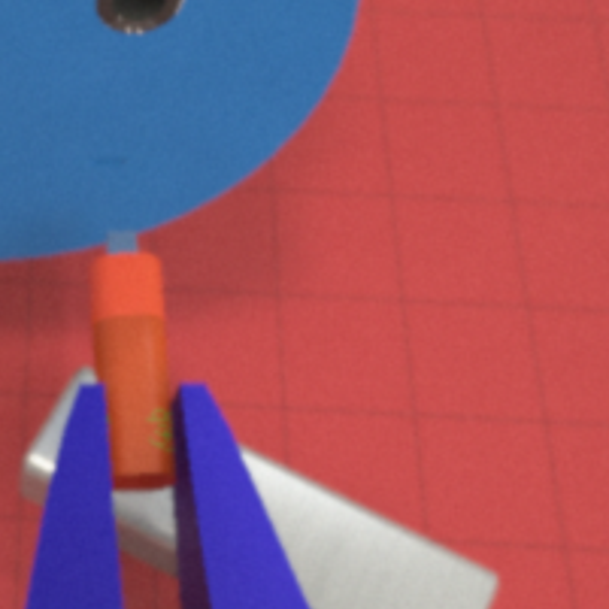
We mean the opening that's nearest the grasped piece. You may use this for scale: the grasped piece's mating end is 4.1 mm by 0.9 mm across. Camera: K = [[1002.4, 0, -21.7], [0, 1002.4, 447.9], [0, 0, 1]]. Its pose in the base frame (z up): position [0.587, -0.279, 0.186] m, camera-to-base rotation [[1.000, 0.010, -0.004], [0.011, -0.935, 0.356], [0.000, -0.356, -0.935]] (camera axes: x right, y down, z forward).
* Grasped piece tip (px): [121, 232]
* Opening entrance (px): [107, 162]
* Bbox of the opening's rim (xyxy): [90, 158, 126, 165]
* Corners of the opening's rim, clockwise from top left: [91, 158], [126, 158], [124, 165], [90, 165]
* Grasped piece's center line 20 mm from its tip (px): [130, 365]
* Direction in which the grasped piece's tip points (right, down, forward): [-0.02, -0.95, 0.31]
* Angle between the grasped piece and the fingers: 10 deg
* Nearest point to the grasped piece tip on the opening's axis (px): [110, 207]
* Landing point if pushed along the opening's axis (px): [118, 189]

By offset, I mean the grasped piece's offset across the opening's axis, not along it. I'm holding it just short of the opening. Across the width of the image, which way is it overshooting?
To the right.

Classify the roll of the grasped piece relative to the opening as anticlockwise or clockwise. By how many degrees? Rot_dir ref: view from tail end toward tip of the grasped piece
Can't tell exactly from this view: probably between 4 deg clockwise and 34 deg anticlockwise. I'd look again from closer, or from another side.

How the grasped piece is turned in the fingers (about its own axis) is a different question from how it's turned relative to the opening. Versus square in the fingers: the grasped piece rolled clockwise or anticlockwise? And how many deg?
Unclear from this view: somewhere between 18 deg clockwise and 20 deg anticlockwise. I'd look again from closer, or from another side.

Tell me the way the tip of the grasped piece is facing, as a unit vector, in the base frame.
[-0.03, 1.00, 0.05]

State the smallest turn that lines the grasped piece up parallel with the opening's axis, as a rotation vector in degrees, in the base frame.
[-3, 0, -1]

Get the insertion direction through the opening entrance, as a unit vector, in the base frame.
[-0.01, 1.00, 0.00]

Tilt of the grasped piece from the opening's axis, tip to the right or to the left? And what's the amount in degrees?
1 deg left

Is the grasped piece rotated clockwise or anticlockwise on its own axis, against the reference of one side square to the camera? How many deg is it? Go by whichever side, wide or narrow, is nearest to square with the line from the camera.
Hard to tell from this view: probably between 18 deg clockwise and 20 deg anticlockwise. A closer look or another angle would help.

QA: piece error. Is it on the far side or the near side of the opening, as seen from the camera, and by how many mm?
Far side, 6.5 mm

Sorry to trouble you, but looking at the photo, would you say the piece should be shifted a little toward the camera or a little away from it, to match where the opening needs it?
toward
